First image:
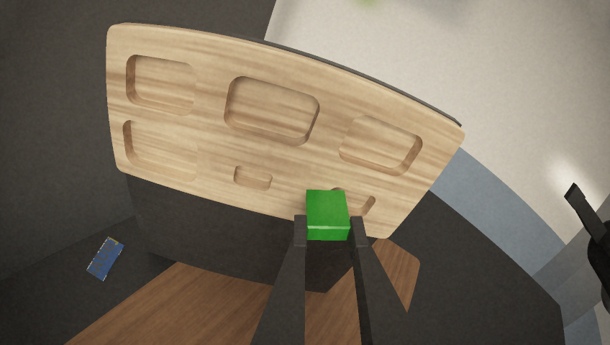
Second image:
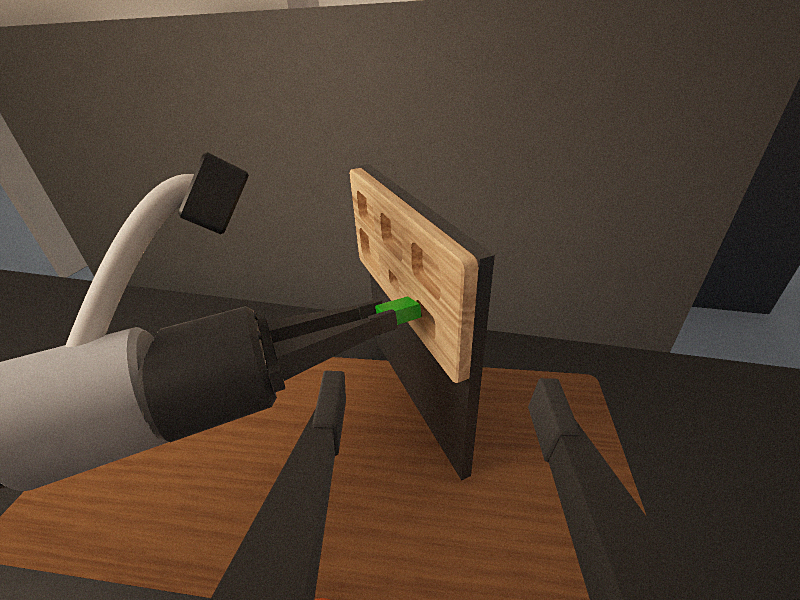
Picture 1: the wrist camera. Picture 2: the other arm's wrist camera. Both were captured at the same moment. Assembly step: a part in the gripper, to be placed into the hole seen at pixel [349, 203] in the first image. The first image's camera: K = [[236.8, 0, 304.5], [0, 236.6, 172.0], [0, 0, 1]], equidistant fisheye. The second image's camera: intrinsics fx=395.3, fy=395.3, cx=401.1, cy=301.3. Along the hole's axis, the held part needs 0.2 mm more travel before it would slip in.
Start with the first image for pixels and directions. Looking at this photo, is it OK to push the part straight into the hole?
No. Twist the part 16° clockwise, as seen from its rear end. Move the part 12.3 mm right and 8.0 mm away from the camera. Then guide it straight in.
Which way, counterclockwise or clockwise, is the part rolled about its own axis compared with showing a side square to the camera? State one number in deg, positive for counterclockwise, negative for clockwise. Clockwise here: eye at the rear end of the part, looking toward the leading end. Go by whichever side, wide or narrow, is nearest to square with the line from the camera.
-10
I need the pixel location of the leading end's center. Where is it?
[324, 196]
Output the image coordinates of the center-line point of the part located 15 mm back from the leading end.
[326, 217]
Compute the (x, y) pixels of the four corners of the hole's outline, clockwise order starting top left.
[332, 185], [378, 197], [363, 218], [319, 208]
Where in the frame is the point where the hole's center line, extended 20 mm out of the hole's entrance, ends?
[354, 232]
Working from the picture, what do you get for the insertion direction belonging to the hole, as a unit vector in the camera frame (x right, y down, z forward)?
[0.01, -0.61, 0.80]
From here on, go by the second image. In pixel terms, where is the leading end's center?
[415, 306]
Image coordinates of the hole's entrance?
[425, 319]
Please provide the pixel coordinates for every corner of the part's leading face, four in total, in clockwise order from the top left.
[409, 296], [420, 303], [422, 316], [410, 308]
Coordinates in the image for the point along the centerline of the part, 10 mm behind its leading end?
[401, 310]
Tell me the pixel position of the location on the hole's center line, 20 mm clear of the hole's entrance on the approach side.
[397, 327]
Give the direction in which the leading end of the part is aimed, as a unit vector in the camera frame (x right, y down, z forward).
[0.91, -0.27, 0.32]
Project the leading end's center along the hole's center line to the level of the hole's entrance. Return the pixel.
[415, 306]
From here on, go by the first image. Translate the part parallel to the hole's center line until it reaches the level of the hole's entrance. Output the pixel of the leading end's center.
[324, 195]
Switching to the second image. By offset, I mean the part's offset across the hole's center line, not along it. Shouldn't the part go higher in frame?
No
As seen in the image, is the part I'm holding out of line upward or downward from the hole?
upward
